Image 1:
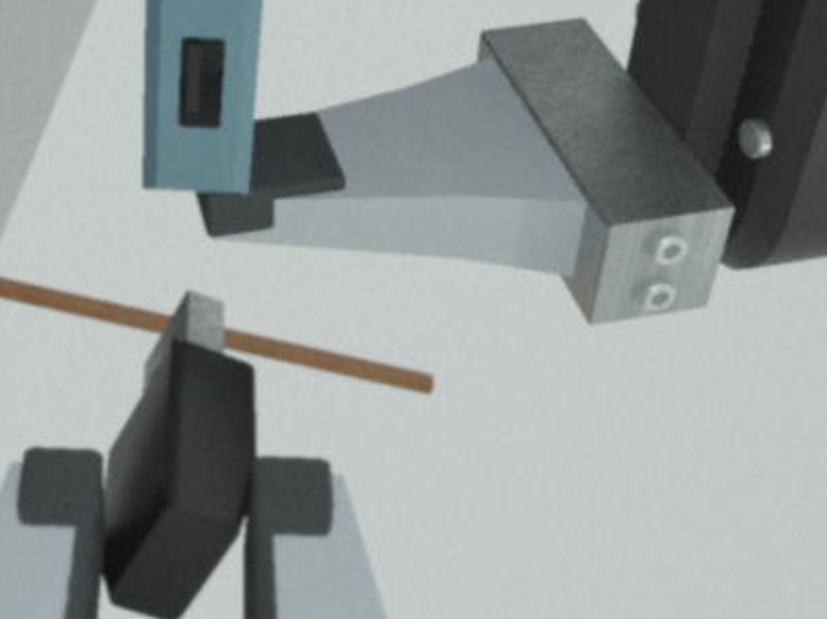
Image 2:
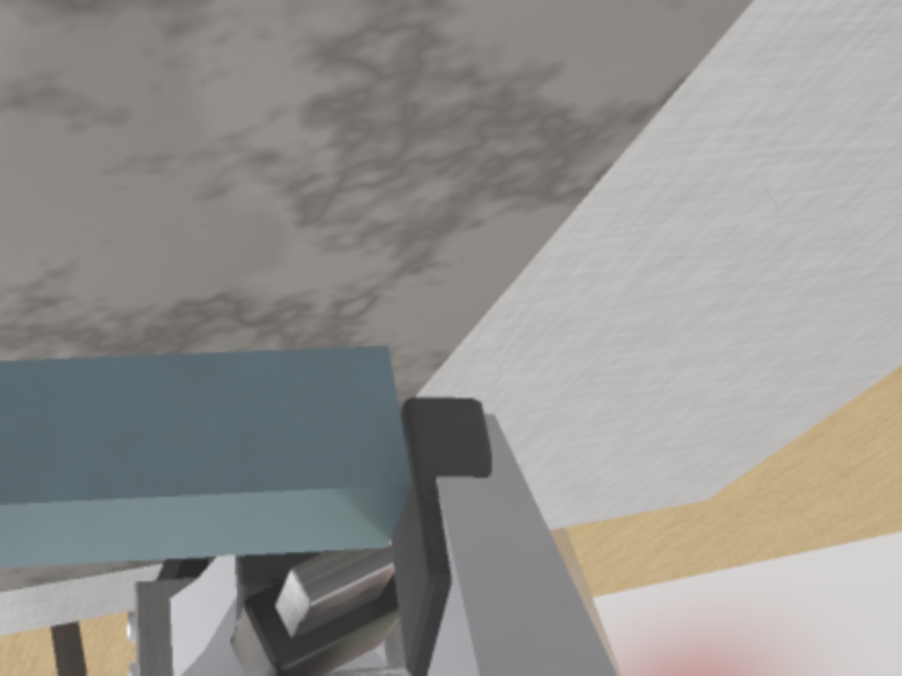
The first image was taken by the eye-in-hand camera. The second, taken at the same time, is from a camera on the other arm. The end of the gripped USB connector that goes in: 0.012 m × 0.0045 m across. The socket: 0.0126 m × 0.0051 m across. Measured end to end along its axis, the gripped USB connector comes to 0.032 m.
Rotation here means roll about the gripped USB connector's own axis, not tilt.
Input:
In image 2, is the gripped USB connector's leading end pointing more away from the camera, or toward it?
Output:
toward
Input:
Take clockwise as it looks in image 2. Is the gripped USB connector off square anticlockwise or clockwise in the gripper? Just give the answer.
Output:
anticlockwise
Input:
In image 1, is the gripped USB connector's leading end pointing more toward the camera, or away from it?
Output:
away
